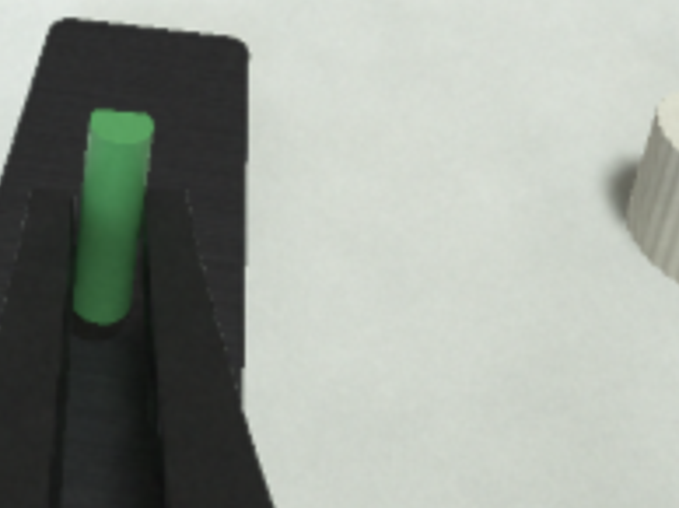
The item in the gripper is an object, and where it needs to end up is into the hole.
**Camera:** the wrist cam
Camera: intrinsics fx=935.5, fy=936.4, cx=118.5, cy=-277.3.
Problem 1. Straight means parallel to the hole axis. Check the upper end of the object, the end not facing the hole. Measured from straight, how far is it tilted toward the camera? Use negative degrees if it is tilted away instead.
-9°
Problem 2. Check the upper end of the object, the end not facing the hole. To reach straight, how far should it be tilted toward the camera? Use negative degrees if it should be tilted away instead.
9°
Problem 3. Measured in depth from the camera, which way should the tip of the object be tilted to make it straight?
Away from the camera
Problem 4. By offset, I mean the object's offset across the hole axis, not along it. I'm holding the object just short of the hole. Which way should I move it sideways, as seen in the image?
Left.
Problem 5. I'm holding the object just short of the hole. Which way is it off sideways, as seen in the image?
Right.
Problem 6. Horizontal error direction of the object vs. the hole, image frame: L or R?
R
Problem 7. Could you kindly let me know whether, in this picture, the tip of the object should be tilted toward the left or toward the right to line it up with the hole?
The tip should be tilted toward the right.
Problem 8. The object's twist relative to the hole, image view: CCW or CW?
CCW
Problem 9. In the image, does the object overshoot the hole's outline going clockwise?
No.
